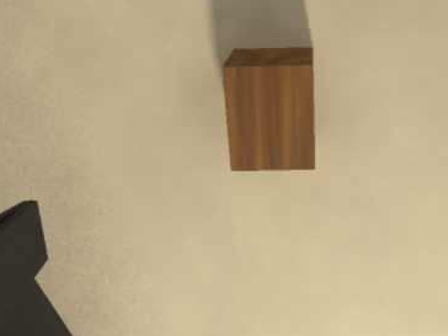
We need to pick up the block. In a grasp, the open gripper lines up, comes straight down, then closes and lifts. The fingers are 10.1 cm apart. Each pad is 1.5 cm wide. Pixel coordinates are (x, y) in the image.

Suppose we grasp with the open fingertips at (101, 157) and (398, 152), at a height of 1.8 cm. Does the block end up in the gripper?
Yes.
